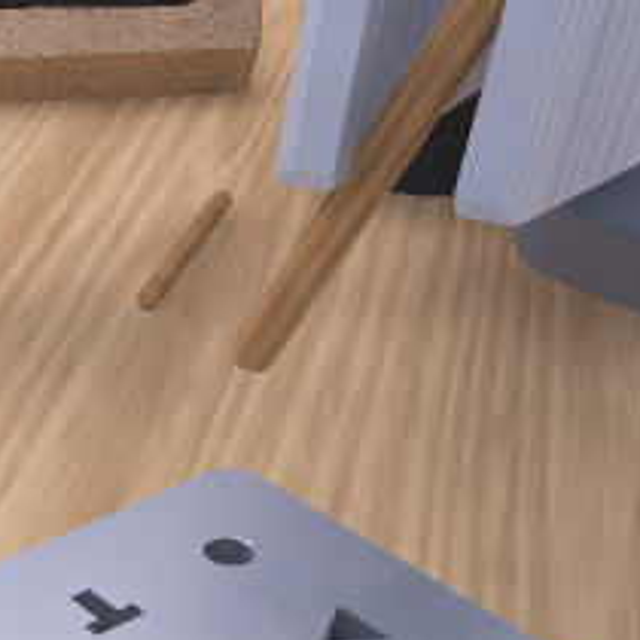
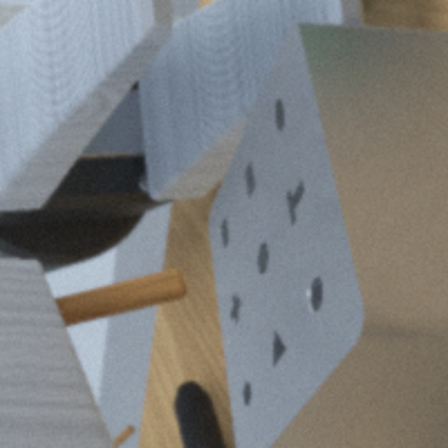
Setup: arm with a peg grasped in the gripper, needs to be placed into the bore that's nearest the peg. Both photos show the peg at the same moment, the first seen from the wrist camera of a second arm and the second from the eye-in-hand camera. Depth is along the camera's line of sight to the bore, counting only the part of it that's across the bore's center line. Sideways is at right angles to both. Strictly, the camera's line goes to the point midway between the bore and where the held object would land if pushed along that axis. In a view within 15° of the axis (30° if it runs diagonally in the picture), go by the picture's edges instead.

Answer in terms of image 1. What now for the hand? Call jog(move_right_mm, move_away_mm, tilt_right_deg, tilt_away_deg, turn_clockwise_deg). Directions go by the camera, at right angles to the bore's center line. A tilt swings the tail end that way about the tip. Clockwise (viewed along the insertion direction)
jog(1.6, -3.3, -20, 7, 0)
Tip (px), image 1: (247, 361)
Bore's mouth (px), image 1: (229, 550)
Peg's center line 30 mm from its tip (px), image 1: (445, 59)
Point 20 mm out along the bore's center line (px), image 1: (264, 368)
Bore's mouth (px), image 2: (315, 293)
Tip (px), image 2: (184, 282)
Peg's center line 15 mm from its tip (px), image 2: (73, 309)
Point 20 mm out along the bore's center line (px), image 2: (168, 286)
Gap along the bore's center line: 18.8 mm
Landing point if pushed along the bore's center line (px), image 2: (326, 289)
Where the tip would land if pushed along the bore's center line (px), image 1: (215, 529)
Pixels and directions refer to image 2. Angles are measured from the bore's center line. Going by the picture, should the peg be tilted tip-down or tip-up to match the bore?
tip-down
